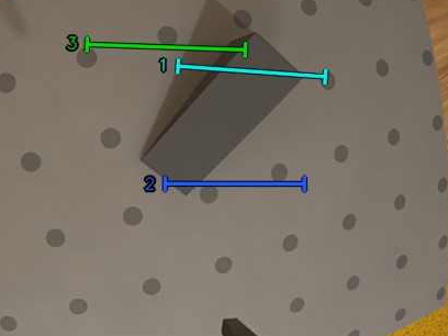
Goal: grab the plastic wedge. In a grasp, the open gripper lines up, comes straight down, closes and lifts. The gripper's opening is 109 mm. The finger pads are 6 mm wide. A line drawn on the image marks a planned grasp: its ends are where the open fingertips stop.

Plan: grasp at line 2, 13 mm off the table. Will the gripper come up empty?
Yes
